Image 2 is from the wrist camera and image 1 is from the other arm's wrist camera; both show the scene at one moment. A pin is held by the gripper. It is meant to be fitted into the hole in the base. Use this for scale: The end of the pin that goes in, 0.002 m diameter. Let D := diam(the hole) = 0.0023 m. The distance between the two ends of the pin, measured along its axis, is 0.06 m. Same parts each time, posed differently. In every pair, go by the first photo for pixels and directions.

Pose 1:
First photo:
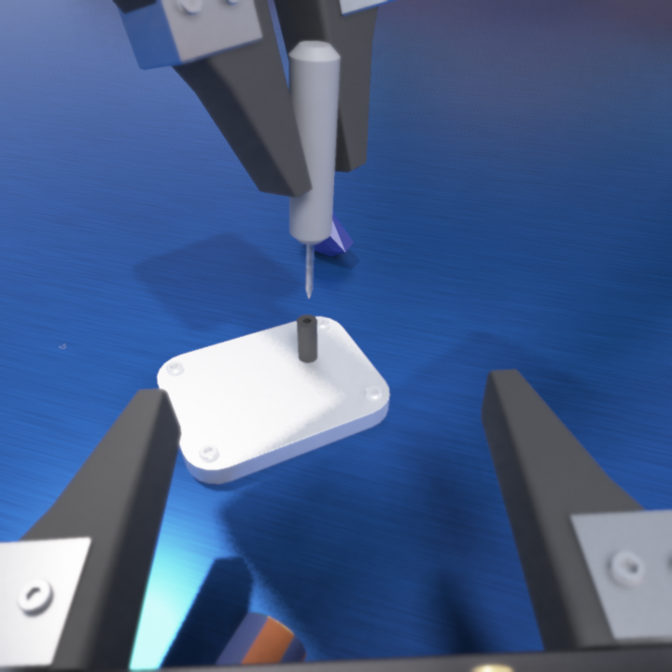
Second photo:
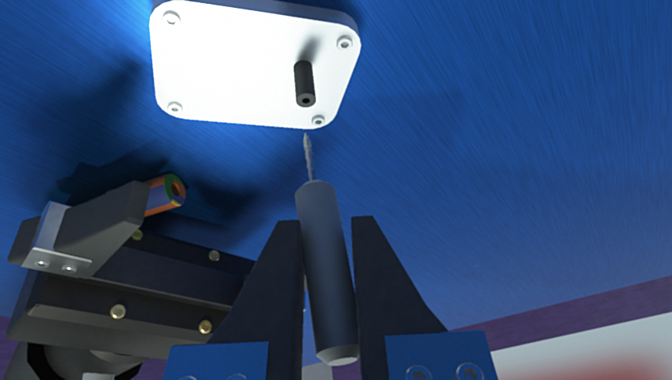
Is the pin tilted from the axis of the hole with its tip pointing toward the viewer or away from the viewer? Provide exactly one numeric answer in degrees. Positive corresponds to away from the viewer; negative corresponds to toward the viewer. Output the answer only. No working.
-2

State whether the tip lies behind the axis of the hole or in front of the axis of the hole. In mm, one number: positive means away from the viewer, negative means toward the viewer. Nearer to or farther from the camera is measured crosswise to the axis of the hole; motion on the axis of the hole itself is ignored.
-2.5

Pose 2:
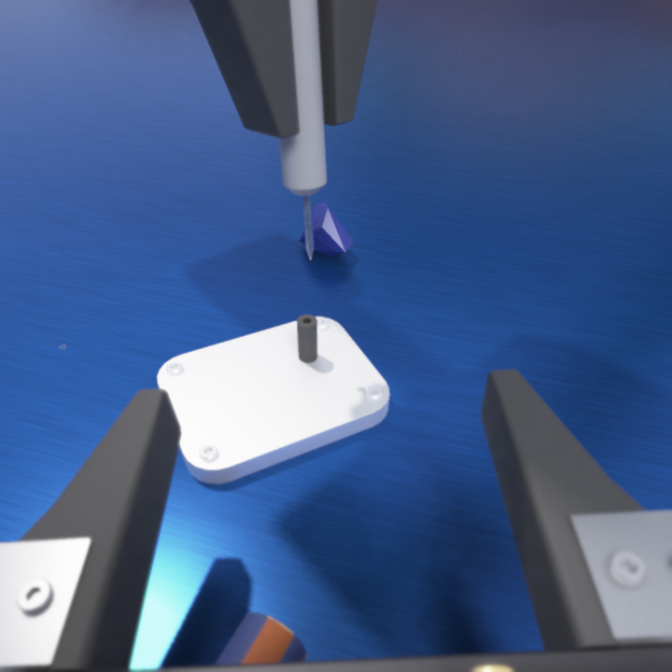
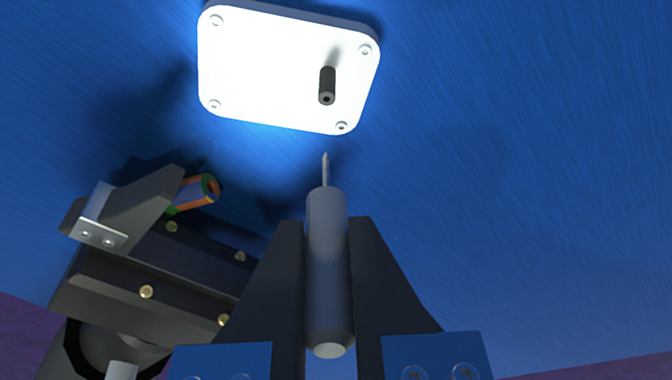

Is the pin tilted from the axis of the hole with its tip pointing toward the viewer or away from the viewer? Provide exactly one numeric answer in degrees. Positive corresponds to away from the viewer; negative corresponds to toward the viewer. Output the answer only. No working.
-8

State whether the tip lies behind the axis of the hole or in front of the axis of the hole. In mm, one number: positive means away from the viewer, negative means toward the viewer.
-1.6

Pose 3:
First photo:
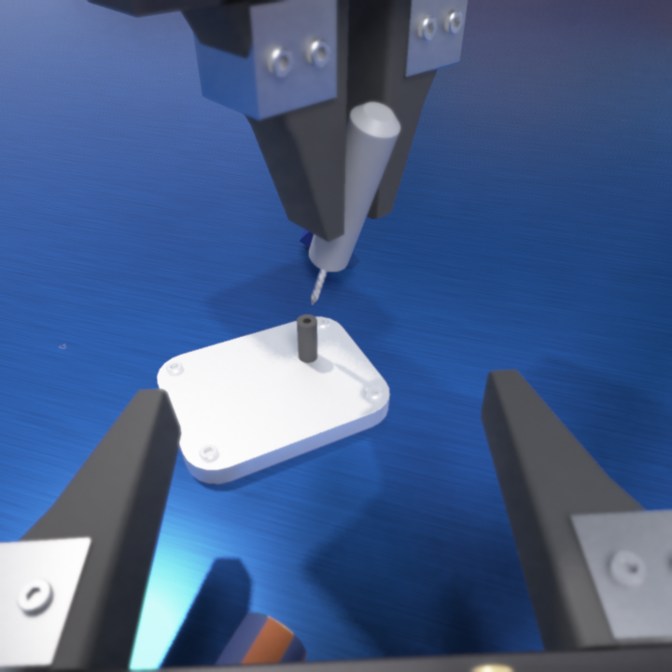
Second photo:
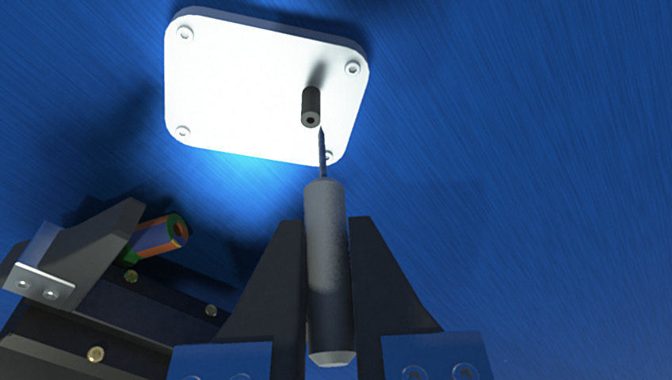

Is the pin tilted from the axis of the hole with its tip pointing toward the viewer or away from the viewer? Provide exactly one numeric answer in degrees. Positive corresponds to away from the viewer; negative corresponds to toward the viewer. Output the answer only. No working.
+15

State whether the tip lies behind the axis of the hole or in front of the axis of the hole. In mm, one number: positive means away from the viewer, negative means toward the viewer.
+2.5

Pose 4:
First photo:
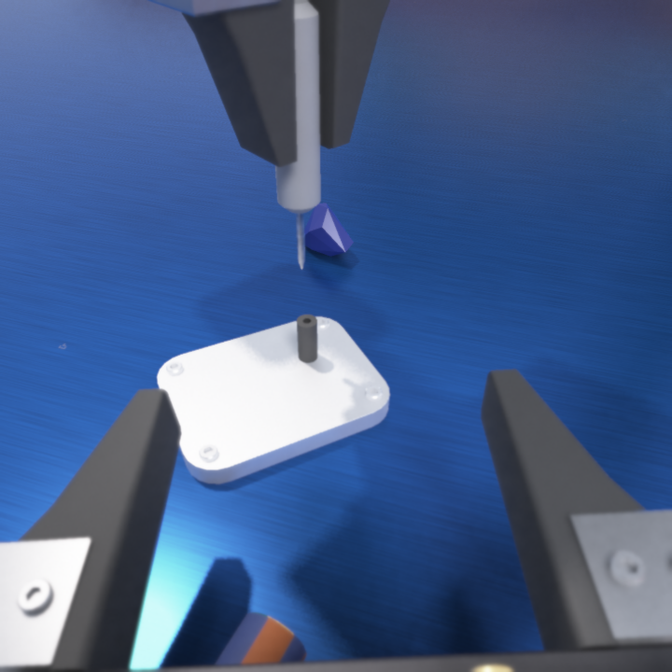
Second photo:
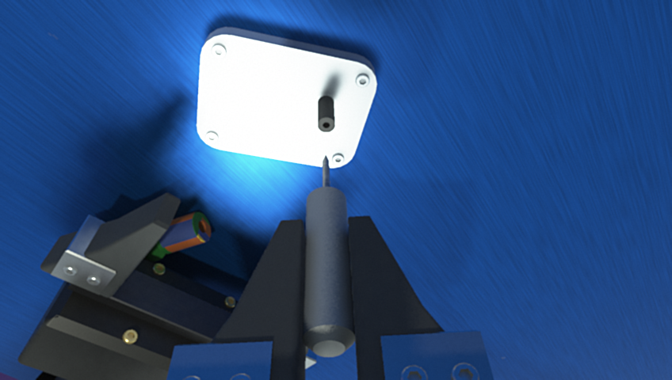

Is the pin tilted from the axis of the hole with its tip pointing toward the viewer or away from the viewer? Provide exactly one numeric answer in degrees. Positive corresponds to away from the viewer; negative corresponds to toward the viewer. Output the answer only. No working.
0

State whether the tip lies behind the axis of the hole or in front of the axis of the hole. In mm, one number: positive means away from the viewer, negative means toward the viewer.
+0.6

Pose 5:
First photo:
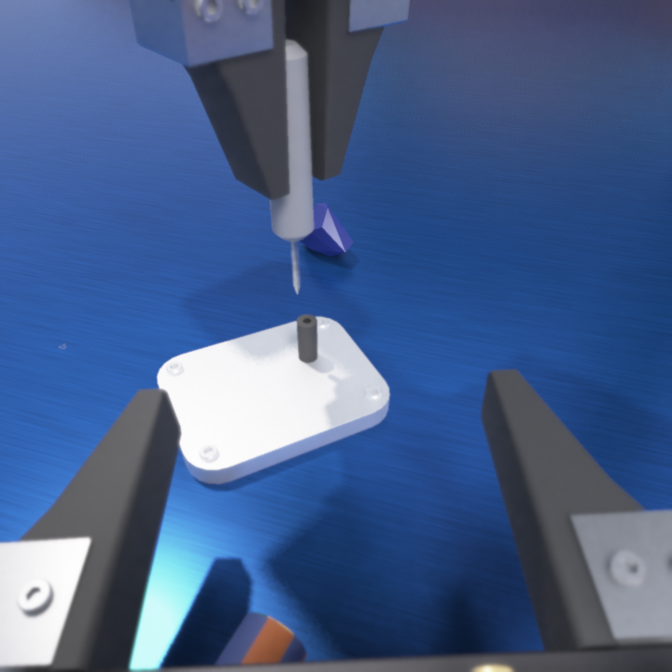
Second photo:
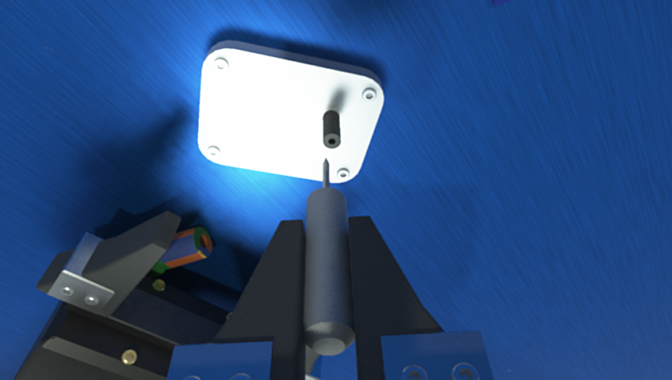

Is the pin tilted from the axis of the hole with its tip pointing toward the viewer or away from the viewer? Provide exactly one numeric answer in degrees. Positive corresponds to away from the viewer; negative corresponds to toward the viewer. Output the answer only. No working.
-1

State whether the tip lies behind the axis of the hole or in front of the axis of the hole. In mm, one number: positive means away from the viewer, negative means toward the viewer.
-0.2
